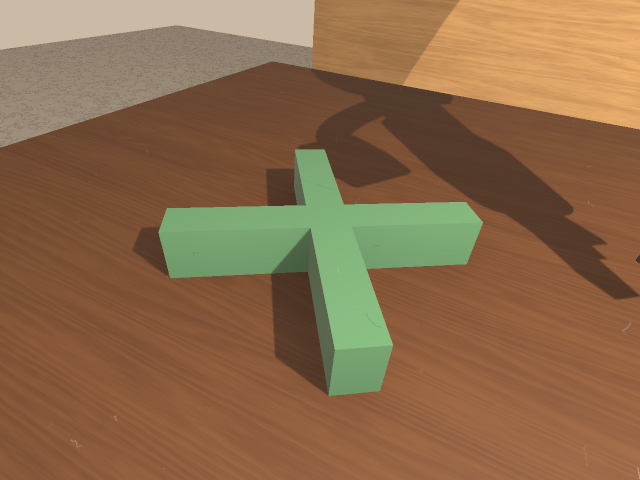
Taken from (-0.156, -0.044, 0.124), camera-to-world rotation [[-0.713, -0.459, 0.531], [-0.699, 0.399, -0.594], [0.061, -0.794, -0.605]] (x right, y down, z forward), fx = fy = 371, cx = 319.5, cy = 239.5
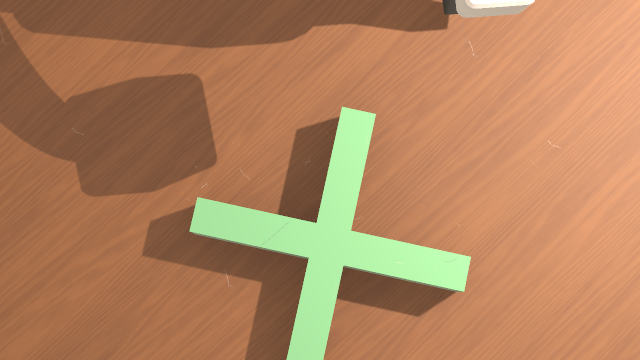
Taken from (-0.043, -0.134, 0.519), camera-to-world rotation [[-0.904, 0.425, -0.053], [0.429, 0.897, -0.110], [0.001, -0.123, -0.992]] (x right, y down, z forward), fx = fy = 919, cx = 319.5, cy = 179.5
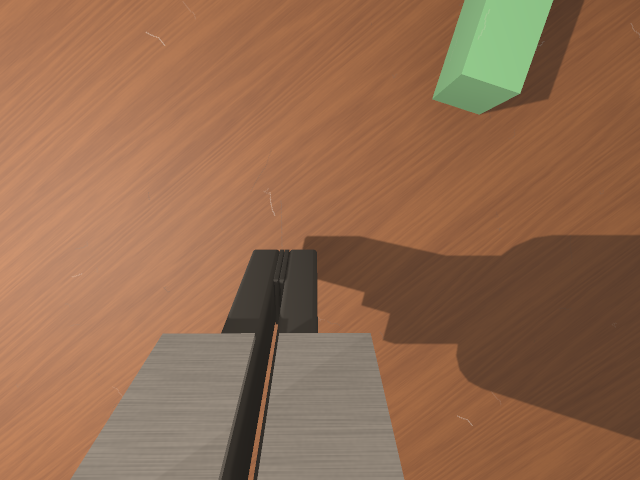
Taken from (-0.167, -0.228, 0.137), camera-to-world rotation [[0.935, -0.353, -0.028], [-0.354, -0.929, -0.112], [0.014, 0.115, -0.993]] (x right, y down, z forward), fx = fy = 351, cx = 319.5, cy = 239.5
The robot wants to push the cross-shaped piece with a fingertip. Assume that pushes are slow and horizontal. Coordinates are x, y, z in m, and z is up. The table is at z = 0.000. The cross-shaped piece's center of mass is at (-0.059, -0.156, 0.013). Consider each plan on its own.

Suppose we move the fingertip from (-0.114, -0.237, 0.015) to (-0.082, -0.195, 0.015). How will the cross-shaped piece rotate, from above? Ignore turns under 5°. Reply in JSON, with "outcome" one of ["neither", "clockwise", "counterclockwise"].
{"outcome": "neither"}

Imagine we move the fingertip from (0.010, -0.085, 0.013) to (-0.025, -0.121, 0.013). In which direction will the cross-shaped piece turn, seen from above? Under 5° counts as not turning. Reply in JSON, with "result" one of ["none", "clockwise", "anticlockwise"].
{"result": "none"}

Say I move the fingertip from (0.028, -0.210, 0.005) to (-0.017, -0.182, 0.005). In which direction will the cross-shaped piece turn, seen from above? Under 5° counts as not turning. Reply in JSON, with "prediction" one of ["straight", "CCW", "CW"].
{"prediction": "straight"}

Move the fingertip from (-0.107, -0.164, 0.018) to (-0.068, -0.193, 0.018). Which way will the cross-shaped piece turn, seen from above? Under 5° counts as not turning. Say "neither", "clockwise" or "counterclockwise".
counterclockwise

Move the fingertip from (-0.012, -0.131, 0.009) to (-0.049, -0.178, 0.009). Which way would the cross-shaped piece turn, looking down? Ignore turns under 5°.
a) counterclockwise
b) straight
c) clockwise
c

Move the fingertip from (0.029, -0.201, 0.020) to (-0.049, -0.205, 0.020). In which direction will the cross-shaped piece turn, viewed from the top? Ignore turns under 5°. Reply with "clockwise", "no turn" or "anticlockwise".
clockwise

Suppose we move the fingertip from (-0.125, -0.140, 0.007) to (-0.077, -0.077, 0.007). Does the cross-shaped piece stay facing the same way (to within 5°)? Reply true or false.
false

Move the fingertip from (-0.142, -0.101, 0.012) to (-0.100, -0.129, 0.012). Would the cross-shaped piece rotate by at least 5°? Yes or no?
No
